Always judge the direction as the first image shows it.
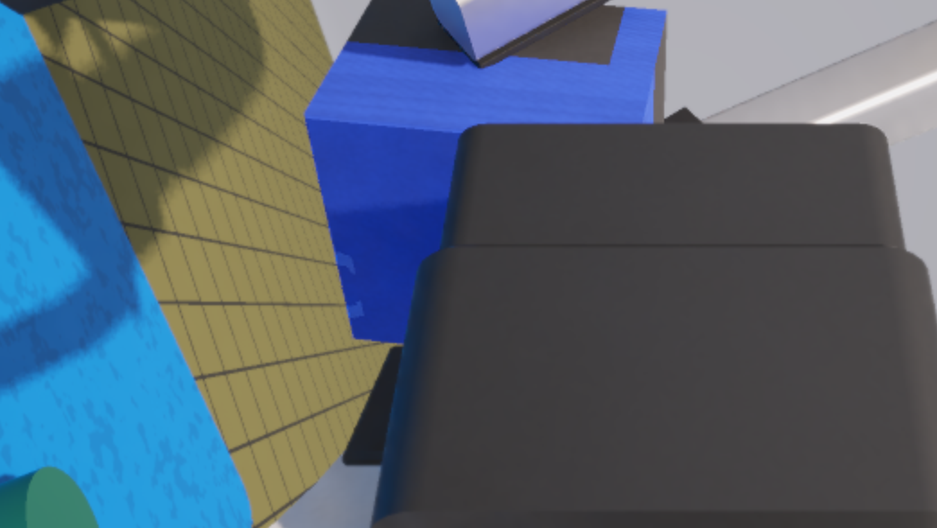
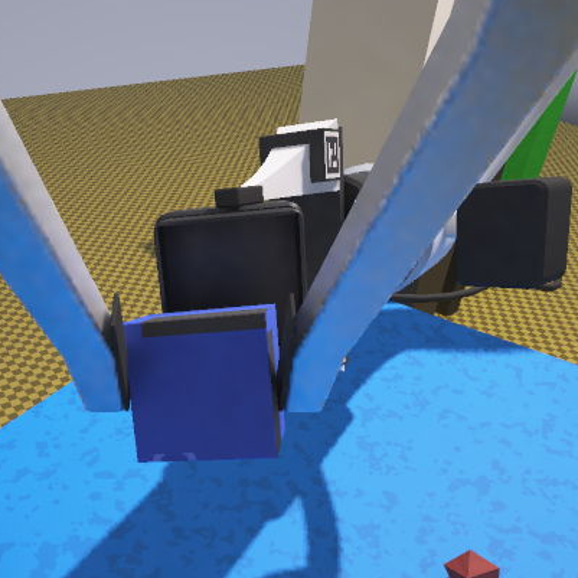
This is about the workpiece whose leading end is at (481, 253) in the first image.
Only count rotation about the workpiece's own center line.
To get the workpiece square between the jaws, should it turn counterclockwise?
yes
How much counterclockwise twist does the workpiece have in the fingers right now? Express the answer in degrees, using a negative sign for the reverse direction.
-6
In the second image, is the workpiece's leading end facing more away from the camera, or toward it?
away
